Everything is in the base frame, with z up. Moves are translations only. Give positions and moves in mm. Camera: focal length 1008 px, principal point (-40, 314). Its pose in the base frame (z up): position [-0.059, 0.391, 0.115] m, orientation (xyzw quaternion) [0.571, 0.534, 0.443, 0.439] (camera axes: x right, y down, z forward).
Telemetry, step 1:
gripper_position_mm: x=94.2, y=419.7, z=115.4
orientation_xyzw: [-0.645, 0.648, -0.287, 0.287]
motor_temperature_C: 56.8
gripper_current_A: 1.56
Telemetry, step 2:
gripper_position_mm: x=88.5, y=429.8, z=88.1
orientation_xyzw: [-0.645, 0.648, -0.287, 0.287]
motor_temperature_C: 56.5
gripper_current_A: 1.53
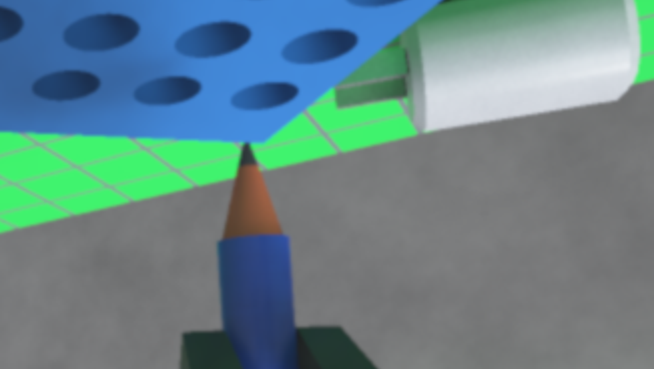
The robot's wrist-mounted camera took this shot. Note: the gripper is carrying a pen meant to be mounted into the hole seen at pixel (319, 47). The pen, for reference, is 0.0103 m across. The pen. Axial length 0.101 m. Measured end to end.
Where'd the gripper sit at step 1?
x=94.2, y=419.7, z=115.4
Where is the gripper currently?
x=88.5, y=429.8, z=88.1
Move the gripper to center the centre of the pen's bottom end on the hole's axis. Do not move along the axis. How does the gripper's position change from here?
x=1.0, y=12.7, z=0.0
